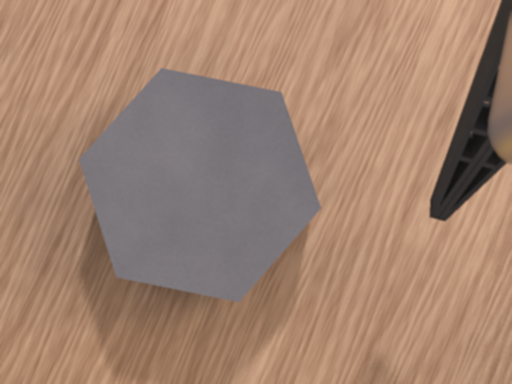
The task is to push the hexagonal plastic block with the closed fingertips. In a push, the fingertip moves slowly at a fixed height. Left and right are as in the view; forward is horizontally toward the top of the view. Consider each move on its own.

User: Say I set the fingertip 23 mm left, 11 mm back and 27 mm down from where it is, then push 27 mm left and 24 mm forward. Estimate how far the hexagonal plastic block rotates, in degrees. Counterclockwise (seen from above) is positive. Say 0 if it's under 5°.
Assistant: 15

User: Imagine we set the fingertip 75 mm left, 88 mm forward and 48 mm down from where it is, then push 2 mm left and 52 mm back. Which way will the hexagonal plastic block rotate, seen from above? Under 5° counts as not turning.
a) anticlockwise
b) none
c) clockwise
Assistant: b

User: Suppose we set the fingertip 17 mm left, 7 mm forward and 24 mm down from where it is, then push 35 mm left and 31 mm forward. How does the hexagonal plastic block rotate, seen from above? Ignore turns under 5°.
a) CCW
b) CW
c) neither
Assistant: a
